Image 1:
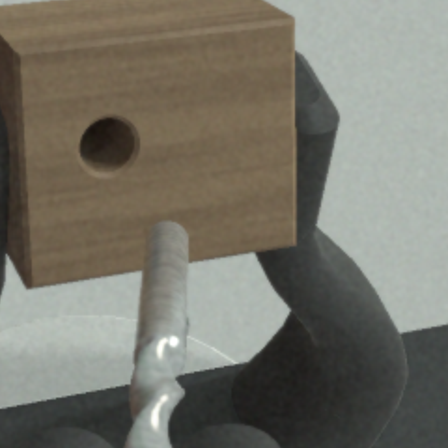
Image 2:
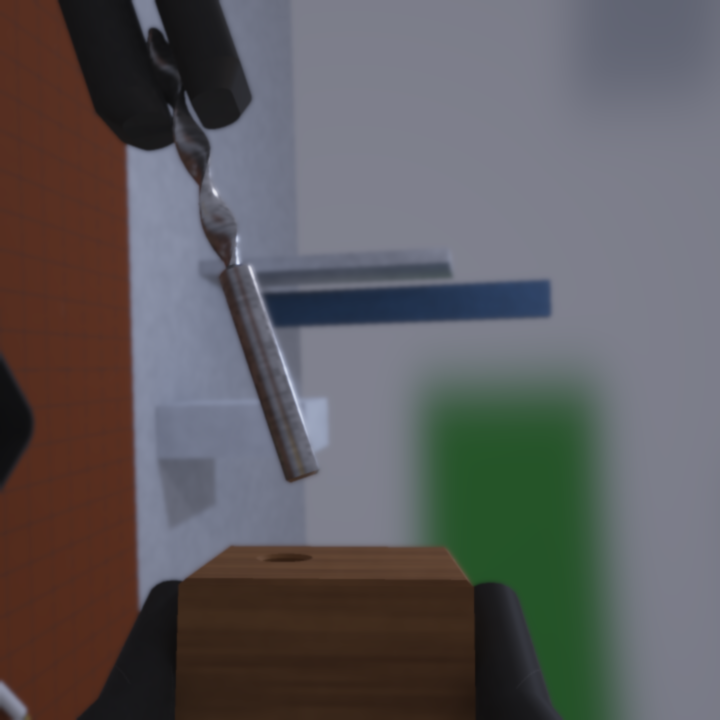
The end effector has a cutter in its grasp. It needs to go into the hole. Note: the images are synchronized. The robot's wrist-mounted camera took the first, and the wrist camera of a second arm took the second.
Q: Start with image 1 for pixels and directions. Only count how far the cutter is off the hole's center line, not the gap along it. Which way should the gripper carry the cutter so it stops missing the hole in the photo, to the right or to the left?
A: It should carry it to the left.
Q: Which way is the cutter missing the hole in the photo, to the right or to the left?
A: It's missing it to the right.
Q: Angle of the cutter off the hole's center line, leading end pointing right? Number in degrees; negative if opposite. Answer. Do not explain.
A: 19
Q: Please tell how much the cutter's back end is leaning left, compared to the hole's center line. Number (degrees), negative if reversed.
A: 19
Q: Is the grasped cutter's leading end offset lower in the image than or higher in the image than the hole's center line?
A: lower
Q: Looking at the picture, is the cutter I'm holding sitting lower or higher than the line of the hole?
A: lower
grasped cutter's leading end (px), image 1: (167, 239)
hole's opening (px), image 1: (108, 146)
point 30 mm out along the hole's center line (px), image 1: (222, 276)
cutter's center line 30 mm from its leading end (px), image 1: (156, 406)
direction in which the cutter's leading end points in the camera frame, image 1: [0.02, -0.20, 0.98]
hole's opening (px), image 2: (284, 557)
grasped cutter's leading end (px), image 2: (304, 478)
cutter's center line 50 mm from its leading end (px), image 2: (160, 49)
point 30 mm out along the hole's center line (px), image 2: (287, 286)
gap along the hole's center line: 9 mm
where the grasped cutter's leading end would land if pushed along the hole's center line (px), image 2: (303, 567)
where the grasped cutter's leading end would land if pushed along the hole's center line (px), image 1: (137, 204)
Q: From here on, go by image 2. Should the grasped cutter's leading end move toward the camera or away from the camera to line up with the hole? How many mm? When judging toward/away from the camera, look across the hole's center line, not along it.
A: away, 6 mm
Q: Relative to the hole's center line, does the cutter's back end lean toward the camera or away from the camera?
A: away
